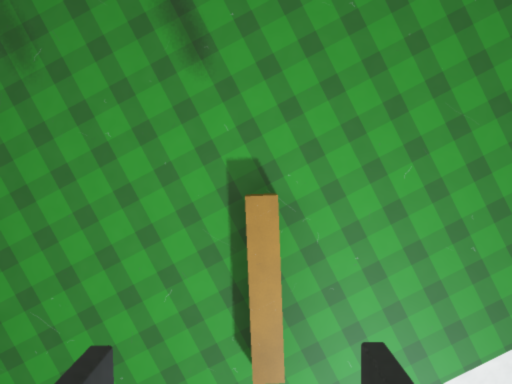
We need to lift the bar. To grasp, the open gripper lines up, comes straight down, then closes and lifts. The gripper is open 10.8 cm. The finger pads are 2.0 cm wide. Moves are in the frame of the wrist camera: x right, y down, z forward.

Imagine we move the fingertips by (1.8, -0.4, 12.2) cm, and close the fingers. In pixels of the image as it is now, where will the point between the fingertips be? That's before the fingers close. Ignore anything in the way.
(269, 287)

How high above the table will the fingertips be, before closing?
2.3 cm

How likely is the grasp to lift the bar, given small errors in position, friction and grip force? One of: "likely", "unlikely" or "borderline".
borderline
